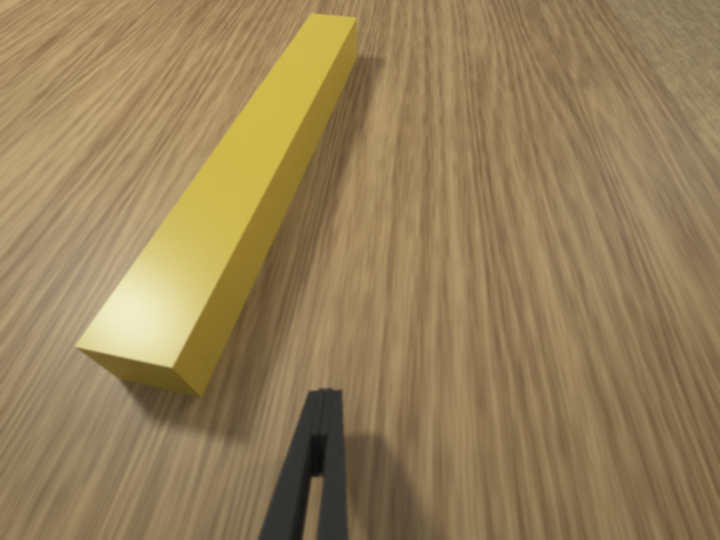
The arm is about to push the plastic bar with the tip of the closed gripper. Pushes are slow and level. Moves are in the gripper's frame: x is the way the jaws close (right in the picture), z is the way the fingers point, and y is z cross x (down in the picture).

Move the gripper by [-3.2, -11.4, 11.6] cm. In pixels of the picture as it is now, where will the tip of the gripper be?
[279, 126]

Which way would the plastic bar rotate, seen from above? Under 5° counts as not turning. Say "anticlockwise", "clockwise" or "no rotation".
no rotation

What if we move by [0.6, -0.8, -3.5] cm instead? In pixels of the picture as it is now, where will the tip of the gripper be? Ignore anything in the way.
[338, 449]

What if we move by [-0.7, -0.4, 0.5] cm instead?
[305, 388]
